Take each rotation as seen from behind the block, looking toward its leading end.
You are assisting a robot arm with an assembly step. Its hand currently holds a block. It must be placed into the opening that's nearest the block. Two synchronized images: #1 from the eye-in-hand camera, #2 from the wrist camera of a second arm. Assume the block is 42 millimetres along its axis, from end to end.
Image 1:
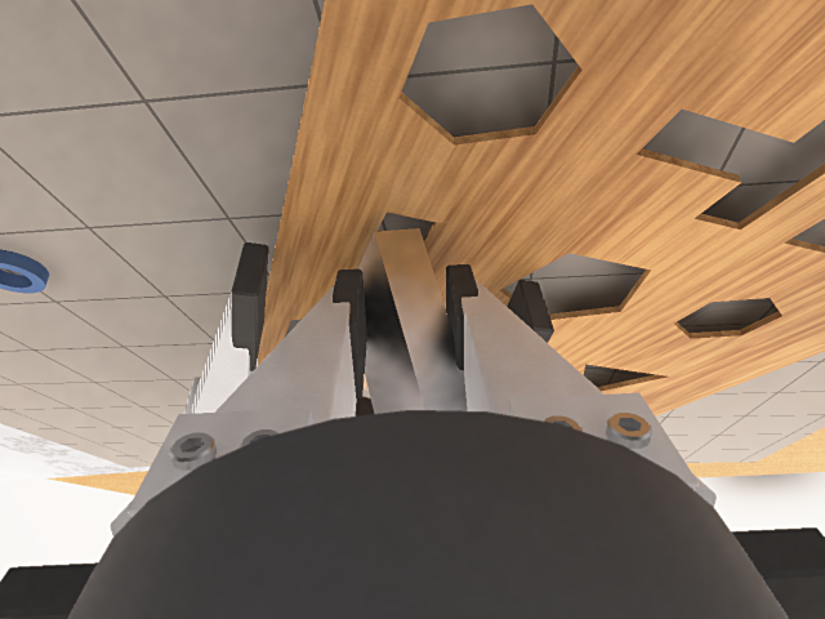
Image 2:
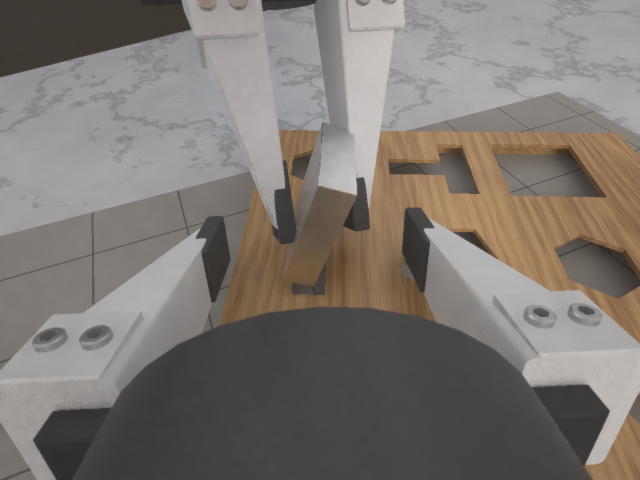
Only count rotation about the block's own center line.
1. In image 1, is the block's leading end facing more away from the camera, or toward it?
Away
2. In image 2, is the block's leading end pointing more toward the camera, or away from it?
Away
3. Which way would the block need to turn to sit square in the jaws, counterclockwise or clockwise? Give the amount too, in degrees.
Counterclockwise, 18 degrees
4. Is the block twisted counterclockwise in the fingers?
No
